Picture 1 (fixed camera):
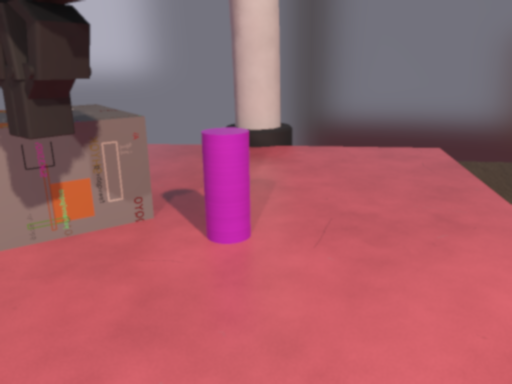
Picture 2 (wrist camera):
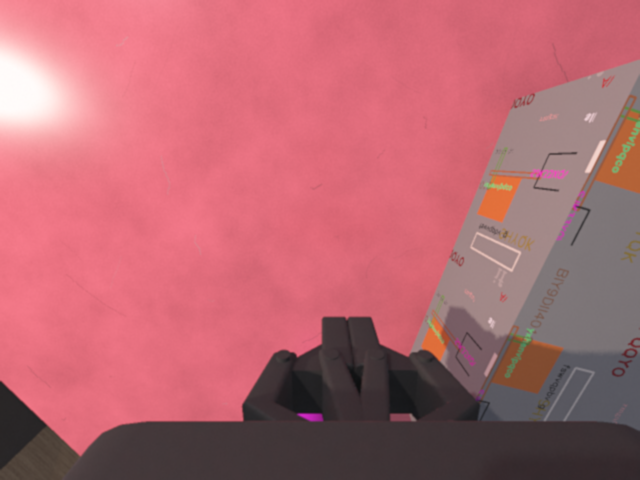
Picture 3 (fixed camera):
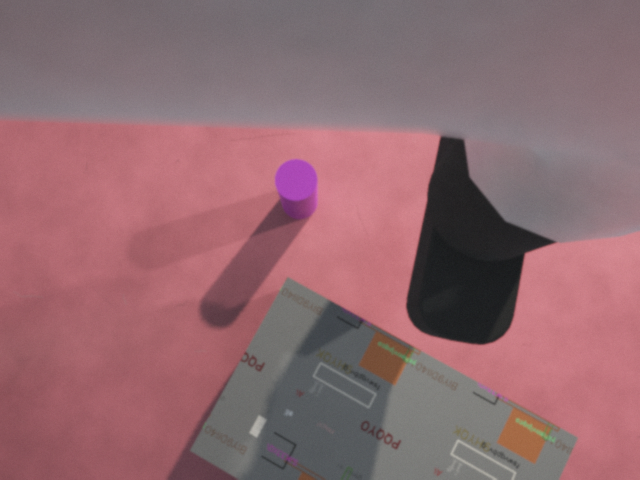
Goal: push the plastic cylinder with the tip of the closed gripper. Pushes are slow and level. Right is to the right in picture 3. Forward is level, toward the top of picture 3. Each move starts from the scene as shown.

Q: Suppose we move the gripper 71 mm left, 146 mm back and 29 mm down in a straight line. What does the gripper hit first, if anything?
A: The box

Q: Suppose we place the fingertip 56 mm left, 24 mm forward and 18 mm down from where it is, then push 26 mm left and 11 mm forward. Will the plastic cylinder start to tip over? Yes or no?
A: Yes

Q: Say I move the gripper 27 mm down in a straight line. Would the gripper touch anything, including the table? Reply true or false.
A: false
